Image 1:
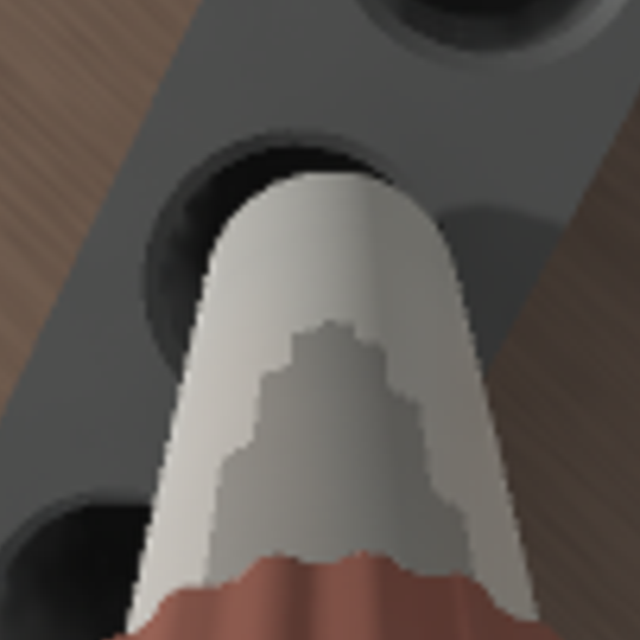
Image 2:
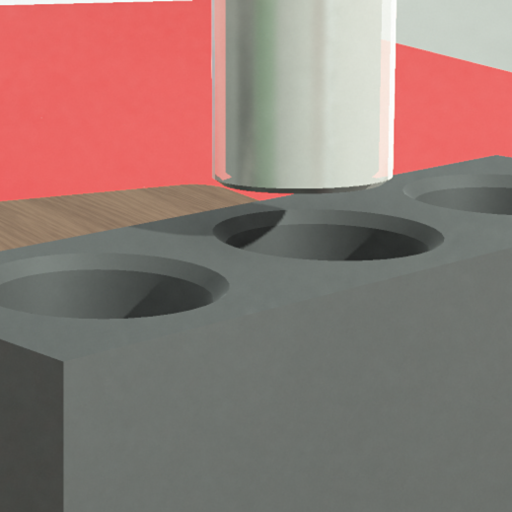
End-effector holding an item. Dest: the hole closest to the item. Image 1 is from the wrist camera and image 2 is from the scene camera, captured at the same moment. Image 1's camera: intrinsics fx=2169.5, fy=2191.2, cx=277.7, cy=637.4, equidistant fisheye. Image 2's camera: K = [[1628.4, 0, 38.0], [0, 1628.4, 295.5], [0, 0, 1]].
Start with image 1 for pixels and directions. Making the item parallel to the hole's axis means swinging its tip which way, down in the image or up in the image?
Down

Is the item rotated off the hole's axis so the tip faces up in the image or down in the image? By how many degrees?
3° up

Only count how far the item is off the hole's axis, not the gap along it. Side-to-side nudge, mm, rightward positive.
-4.1 mm

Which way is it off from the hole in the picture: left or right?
Right

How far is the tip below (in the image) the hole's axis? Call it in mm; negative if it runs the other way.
-0.7

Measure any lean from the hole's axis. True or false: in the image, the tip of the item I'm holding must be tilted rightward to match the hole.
True

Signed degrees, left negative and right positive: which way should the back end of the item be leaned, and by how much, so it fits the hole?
-2°

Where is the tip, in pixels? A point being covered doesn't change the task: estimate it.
(331, 293)

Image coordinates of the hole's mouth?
(297, 285)

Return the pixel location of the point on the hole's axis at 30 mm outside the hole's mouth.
(280, 344)

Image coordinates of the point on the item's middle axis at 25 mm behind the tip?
(332, 355)

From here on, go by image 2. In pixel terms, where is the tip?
(301, 182)

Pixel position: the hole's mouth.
(326, 233)

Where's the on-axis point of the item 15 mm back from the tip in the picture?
(302, 83)

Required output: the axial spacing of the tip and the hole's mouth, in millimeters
7.8

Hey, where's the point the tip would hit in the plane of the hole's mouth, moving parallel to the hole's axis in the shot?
(299, 231)

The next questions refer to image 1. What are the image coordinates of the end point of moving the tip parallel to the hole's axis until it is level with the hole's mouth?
(334, 280)

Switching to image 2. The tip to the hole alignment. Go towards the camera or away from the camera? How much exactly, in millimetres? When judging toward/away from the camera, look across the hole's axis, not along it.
0.4 mm towards
